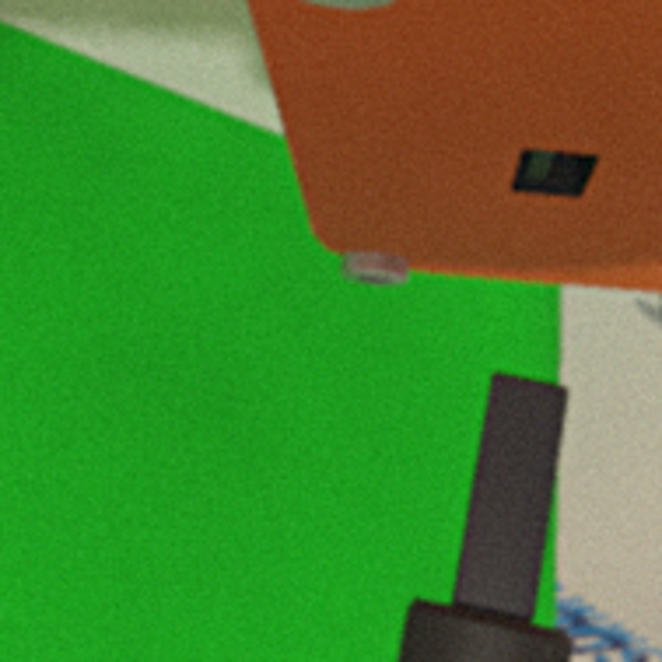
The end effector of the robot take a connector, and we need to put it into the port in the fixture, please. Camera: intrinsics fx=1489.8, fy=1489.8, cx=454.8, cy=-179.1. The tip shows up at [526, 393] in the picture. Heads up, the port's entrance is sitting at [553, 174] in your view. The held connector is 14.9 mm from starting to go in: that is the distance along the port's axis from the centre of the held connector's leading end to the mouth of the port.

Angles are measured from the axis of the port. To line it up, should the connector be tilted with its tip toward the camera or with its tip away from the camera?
Tilt it 3° with its tip toward the camera.

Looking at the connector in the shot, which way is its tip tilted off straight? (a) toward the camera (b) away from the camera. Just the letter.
b

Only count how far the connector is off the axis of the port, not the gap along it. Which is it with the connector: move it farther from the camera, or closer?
Move it farther from the camera, 6.8 mm.

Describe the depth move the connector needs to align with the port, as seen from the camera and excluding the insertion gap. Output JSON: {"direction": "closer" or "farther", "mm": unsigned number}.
{"direction": "farther", "mm": 6.8}

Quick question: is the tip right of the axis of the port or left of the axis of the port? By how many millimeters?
1.0 mm left

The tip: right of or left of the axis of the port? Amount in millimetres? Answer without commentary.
1.0 mm left

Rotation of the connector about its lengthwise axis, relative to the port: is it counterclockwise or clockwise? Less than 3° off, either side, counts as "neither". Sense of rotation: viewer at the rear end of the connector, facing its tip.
neither

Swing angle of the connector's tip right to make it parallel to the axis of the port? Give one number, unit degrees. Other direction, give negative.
-7
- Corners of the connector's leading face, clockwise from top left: [492, 369], [570, 386], [556, 415], [486, 400]
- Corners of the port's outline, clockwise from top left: [521, 147], [602, 154], [581, 198], [509, 192]
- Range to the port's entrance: 10.5 cm
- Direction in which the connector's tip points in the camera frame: [0.20, -0.86, 0.48]
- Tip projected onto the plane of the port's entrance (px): [540, 147]
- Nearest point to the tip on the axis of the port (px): [541, 406]
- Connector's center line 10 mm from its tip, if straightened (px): [515, 580]
